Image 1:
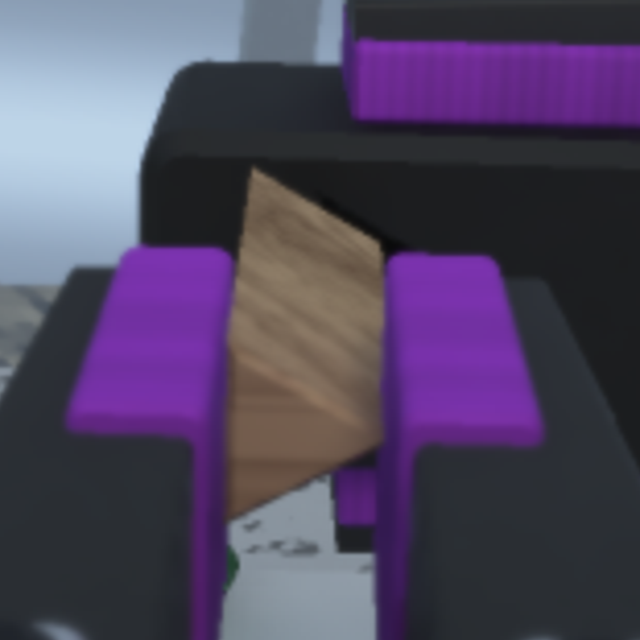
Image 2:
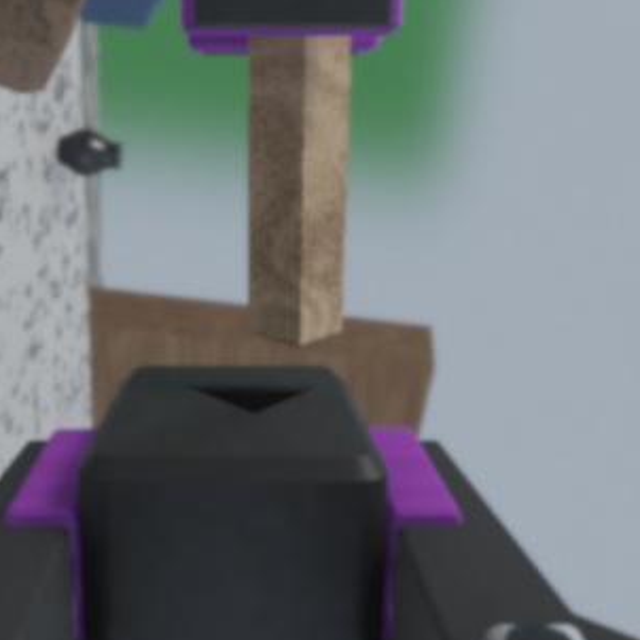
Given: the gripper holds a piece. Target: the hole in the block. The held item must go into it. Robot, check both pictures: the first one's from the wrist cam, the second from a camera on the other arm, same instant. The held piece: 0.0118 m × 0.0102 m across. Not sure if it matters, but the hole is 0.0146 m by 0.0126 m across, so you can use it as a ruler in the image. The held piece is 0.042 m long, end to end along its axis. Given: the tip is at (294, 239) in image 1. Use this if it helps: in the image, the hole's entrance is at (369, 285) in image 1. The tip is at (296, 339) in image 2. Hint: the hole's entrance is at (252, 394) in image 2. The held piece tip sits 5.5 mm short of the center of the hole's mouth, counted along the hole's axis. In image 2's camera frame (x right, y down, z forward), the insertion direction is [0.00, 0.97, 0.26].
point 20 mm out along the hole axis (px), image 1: (375, 369)
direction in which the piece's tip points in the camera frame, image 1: [0.01, -0.28, 0.96]
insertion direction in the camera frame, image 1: [0.01, -0.28, 0.96]
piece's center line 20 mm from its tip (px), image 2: (299, 168)
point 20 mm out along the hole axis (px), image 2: (253, 220)
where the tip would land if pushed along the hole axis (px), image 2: (295, 383)
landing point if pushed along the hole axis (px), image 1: (295, 220)

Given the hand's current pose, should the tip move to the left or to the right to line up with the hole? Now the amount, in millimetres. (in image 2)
left, 5.2 mm

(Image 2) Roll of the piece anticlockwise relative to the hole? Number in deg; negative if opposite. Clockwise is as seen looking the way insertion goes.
0

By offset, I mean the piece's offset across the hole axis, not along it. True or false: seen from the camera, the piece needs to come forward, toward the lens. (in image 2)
True
